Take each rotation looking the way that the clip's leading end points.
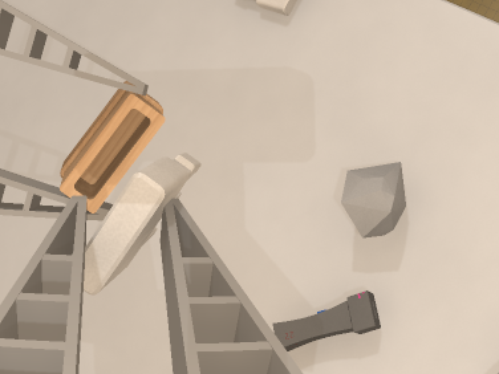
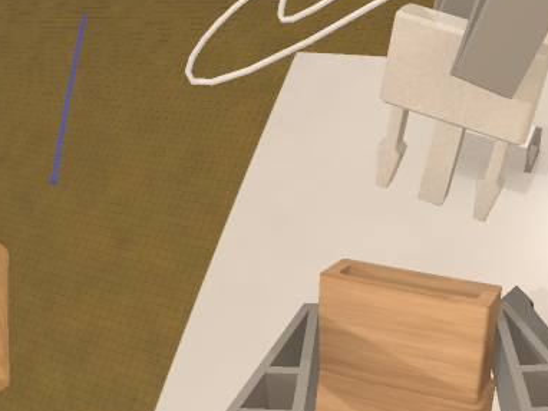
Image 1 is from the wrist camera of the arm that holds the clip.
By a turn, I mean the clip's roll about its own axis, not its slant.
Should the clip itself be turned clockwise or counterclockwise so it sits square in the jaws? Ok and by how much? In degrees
30° counterclockwise
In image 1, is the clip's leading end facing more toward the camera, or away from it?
Away
